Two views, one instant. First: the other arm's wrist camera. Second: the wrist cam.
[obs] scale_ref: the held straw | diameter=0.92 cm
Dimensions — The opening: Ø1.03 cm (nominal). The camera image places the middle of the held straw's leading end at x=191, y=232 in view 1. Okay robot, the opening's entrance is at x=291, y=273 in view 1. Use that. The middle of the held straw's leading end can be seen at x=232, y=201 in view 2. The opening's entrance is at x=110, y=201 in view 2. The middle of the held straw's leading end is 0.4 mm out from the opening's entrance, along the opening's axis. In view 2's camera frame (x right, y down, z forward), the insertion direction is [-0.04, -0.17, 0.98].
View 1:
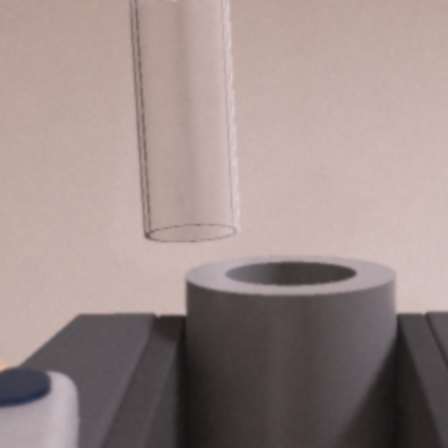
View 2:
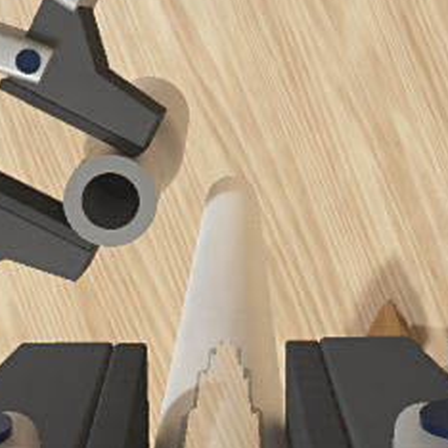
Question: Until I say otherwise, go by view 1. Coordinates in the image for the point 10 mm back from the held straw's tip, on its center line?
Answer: x=186, y=129
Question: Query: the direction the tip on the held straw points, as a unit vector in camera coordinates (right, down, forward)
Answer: [0.04, 0.99, 0.16]
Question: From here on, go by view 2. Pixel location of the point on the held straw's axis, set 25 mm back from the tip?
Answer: x=231, y=223
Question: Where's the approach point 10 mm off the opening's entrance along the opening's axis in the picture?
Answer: x=105, y=212
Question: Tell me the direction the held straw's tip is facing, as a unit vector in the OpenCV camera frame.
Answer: [-0.02, -0.12, 0.99]
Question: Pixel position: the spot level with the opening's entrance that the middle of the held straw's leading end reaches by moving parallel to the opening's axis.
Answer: x=232, y=201
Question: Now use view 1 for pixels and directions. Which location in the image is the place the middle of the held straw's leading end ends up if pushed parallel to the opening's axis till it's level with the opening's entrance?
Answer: x=191, y=237
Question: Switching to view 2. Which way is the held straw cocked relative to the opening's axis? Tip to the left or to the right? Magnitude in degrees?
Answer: right, 1.3 degrees
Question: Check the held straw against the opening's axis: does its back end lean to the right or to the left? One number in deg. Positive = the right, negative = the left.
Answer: -1.3
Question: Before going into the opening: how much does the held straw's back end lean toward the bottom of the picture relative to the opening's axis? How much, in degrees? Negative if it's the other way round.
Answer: -2.9
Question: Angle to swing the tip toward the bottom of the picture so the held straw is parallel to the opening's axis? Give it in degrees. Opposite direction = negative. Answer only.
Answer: -2.9
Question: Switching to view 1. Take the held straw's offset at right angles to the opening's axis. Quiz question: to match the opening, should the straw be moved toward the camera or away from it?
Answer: Toward it
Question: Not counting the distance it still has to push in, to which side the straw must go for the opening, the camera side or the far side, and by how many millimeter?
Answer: To the camera side, 20 mm.
